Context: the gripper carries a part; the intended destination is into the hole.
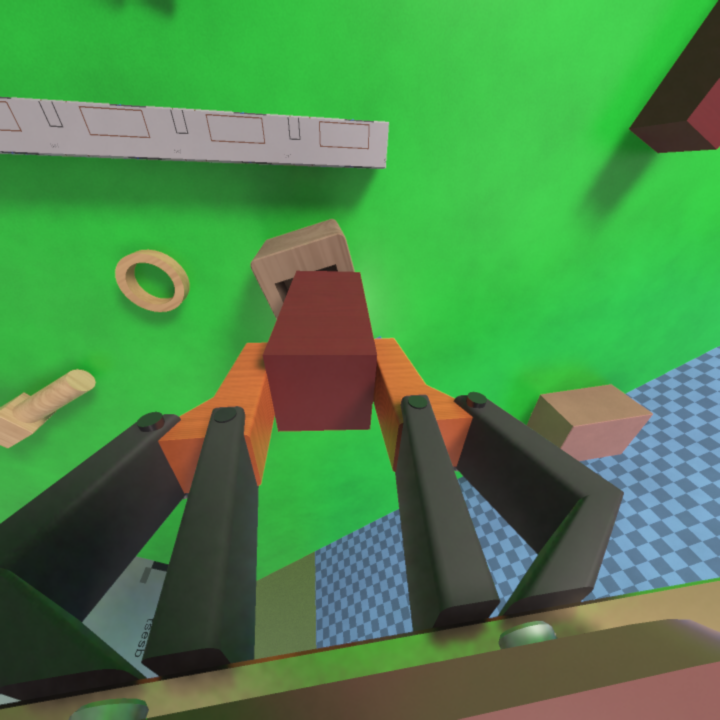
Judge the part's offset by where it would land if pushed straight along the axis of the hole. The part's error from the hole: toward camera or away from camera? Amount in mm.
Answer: Toward camera, 1.9 mm.
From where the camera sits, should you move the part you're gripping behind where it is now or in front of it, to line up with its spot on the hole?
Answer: Behind
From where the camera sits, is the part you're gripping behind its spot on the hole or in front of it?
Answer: In front
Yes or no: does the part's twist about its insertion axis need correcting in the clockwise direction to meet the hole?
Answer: No
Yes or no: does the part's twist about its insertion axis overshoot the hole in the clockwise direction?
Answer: Yes
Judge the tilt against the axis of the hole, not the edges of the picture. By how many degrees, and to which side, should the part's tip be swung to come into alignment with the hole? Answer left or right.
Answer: 5 degrees, left
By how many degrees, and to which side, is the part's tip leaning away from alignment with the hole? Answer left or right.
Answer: 5 degrees, right
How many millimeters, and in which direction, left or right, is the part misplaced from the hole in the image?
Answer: 7.2 mm, right
